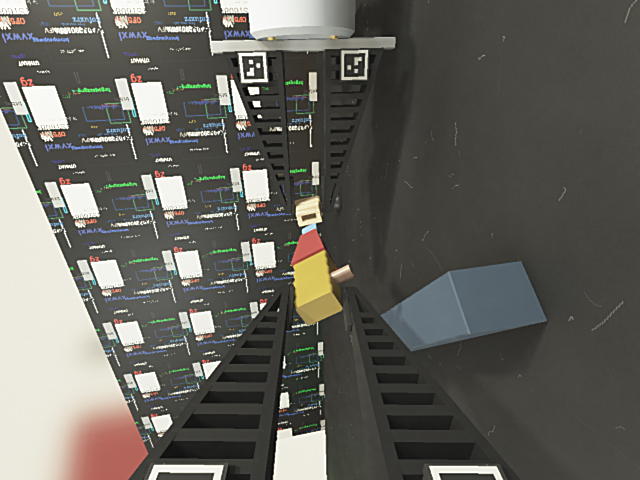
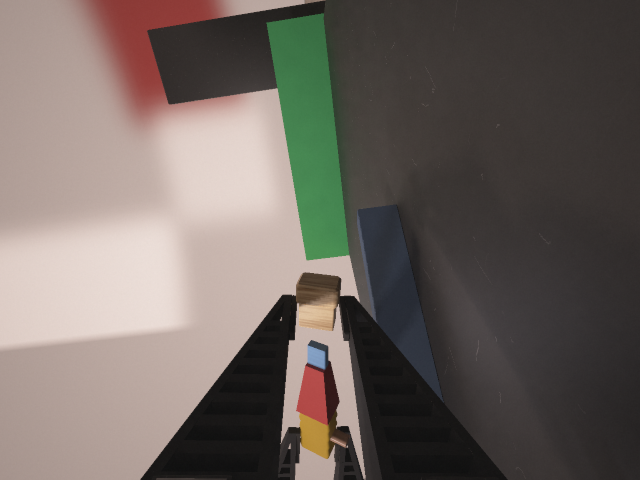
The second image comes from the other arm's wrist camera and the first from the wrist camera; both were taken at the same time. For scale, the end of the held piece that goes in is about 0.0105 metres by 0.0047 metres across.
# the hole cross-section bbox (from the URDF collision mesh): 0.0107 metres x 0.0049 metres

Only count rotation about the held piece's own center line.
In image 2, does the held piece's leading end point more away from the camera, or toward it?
Toward
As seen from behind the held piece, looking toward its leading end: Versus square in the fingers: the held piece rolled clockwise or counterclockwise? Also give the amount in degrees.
Counterclockwise, 30°
